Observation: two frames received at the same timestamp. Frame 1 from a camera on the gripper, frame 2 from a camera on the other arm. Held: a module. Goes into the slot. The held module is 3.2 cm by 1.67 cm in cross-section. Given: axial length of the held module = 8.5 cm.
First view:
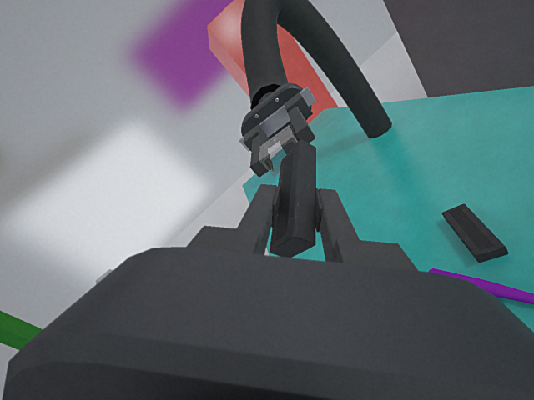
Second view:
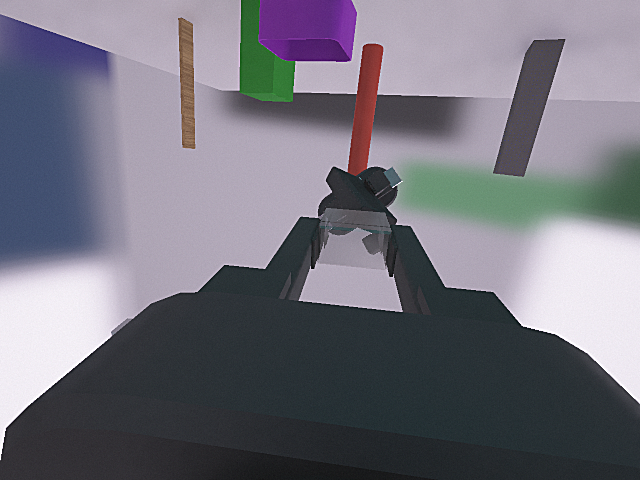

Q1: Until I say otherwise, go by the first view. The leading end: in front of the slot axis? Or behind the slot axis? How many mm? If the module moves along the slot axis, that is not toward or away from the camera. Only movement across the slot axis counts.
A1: In front, 6.4 mm

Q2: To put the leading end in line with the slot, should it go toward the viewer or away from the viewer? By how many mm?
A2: Away, 6.4 mm

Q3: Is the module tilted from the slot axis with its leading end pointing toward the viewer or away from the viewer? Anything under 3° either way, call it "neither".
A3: Toward

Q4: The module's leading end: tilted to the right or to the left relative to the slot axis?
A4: Right

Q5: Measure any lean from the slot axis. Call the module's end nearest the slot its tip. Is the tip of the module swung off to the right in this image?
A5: Yes.

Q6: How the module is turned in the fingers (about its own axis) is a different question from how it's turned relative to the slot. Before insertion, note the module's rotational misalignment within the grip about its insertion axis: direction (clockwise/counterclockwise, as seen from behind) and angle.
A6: Clockwise, 30°

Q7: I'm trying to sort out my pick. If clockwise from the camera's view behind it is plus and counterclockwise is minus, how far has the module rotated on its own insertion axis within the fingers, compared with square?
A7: 30°

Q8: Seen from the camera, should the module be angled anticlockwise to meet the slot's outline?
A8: No

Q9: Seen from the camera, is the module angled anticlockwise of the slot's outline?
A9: Yes
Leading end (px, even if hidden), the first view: (297, 154)
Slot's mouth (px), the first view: (282, 158)
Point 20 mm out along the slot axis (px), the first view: (284, 167)
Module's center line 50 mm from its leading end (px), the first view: (294, 203)
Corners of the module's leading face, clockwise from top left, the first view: (300, 139), (316, 147), (295, 168), (281, 161)
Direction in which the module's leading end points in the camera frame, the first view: [0.11, -0.80, 0.59]
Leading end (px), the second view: (375, 222)
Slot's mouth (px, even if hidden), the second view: (353, 226)
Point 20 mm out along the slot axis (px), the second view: (354, 217)
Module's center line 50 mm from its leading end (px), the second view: (353, 194)
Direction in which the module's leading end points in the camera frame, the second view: [0.22, 0.51, -0.83]
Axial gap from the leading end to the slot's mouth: 15.5 mm
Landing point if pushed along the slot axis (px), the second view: (376, 230)
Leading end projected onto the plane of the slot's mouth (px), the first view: (295, 147)

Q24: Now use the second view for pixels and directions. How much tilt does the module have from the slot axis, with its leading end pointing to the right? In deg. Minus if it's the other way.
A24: +17
